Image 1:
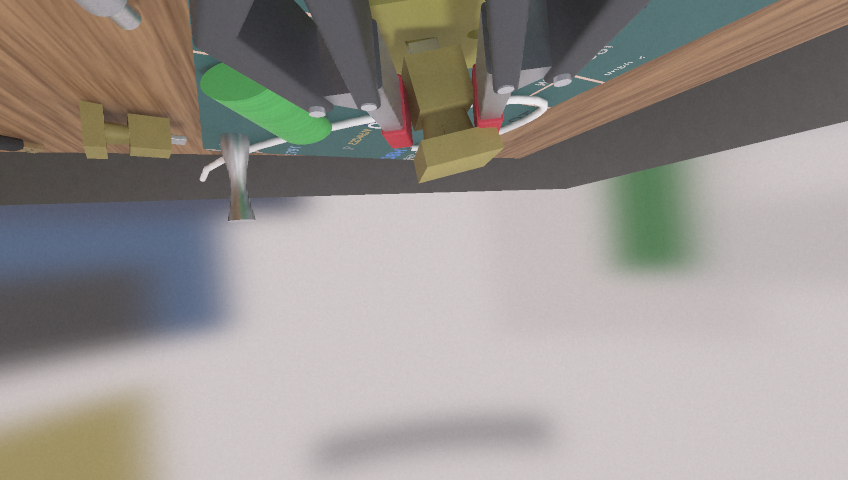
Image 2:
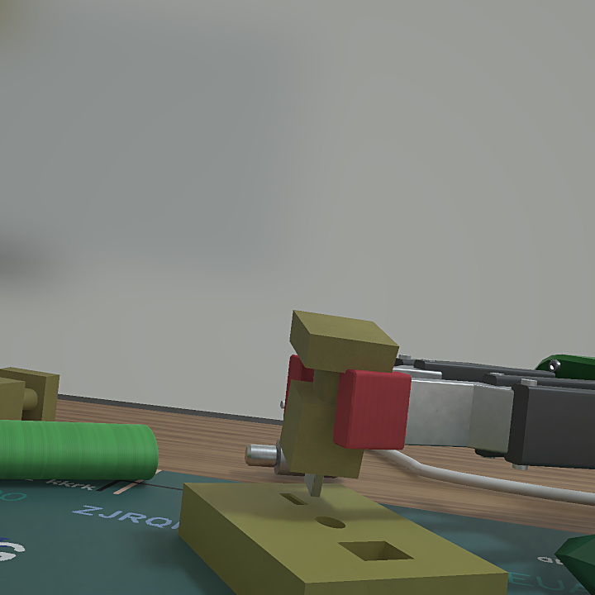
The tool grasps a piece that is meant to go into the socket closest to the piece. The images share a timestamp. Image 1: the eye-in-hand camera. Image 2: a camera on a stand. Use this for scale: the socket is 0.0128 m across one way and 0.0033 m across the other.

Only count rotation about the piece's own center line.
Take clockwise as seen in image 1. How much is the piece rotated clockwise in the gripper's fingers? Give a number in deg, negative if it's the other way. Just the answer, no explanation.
14
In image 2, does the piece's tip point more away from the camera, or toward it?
Away
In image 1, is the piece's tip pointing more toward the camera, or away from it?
Away
